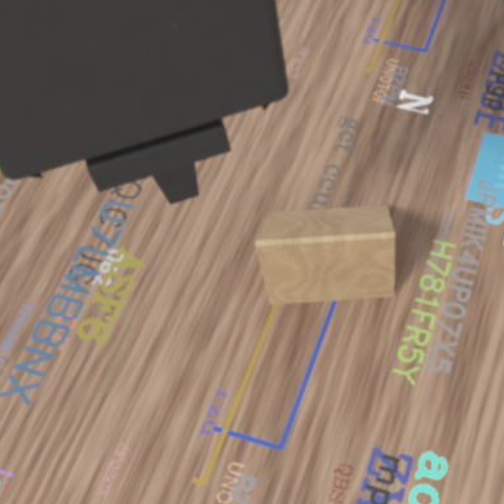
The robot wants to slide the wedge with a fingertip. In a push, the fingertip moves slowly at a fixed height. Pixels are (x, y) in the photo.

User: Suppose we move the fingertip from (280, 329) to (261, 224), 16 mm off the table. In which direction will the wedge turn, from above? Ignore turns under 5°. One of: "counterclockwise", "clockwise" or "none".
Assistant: clockwise
